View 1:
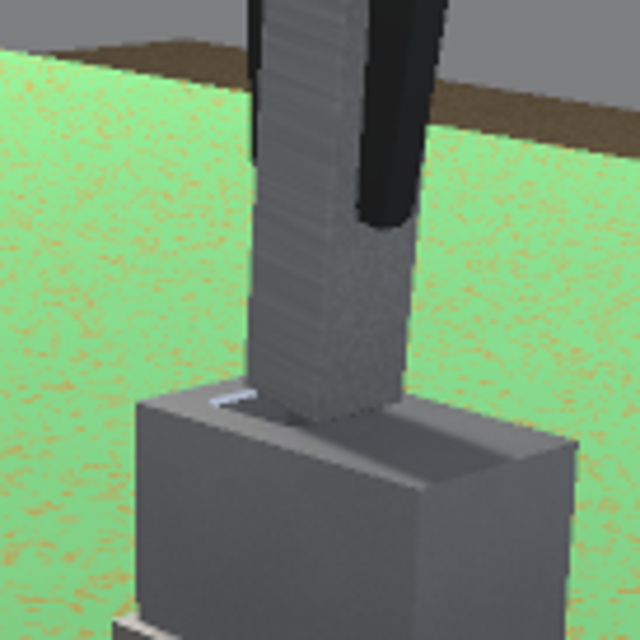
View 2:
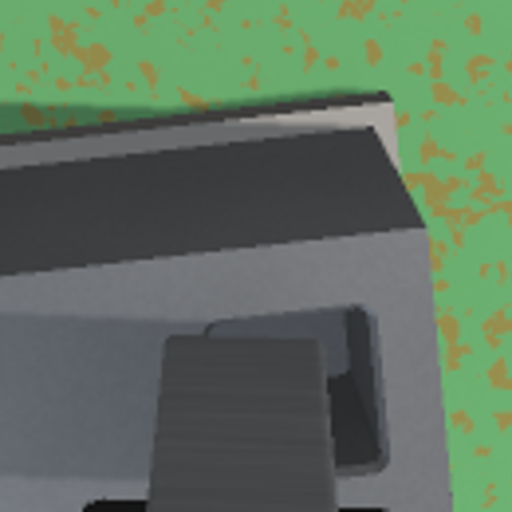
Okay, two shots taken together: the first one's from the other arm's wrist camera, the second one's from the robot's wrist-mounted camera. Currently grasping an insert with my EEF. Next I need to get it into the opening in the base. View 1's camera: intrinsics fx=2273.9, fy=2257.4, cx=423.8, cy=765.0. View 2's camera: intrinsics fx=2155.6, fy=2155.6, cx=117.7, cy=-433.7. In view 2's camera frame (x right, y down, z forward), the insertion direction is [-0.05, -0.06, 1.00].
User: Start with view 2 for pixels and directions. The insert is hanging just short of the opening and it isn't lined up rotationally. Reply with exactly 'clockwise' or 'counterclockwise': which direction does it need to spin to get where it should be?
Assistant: counterclockwise
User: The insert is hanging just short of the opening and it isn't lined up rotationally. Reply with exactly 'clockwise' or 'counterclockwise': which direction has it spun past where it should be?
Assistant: clockwise
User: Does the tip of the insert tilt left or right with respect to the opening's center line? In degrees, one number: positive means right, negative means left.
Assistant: 6
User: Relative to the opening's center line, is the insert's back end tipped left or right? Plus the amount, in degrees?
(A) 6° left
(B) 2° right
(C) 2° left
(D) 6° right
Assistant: A
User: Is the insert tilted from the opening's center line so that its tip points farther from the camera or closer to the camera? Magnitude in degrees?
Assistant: farther, 4°
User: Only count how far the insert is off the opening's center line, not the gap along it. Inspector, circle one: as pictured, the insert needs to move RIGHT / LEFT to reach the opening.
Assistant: Right
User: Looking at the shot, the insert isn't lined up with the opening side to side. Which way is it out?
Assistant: Left
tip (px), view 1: (323, 393)
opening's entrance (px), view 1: (293, 403)
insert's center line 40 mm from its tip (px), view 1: (346, 71)
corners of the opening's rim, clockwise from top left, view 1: (209, 401), (292, 381), (376, 405), (294, 427)
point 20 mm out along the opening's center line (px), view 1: (296, 245)
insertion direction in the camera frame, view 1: [-0.04, 0.91, 0.42]
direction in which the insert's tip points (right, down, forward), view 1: [-0.09, 0.85, 0.51]
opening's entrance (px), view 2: (296, 397)
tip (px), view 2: (243, 414)
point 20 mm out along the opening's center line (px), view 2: (328, 502)
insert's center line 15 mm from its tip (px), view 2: (242, 487)
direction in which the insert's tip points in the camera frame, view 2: [0.06, -0.02, 1.00]
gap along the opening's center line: 2 mm
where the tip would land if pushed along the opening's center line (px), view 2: (240, 403)
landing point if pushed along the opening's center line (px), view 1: (322, 412)
